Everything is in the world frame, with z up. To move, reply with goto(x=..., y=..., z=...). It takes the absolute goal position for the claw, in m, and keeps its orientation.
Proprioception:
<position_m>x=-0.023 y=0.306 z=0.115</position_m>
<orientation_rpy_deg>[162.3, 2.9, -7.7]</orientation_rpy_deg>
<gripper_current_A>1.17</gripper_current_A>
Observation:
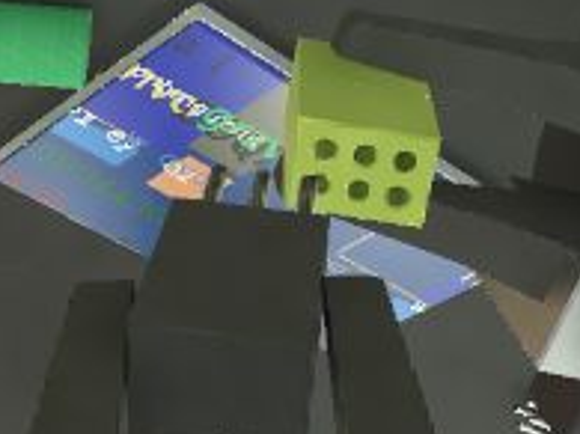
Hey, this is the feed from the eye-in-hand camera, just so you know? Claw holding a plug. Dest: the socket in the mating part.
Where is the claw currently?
x=-0.023 y=0.306 z=0.115
